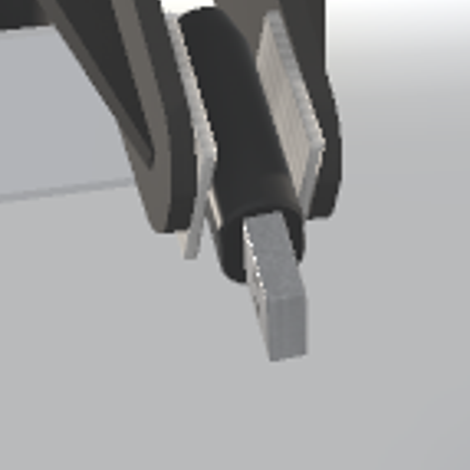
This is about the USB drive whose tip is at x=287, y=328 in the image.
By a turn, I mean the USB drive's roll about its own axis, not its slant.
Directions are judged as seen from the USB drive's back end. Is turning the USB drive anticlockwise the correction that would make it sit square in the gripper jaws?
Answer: Yes
